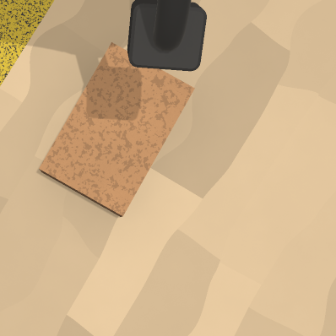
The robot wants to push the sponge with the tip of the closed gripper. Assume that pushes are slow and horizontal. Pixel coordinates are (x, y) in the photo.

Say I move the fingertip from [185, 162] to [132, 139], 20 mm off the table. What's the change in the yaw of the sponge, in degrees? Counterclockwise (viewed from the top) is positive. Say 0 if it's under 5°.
0
